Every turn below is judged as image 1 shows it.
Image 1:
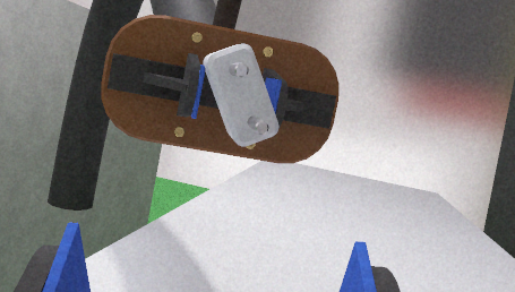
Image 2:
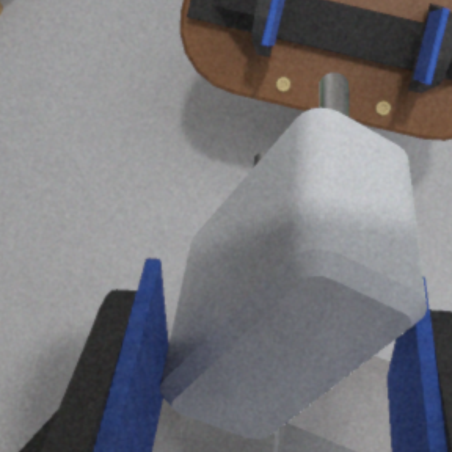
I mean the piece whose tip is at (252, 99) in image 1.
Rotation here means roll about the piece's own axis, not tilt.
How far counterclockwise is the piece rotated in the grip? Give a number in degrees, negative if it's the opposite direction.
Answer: 30.5
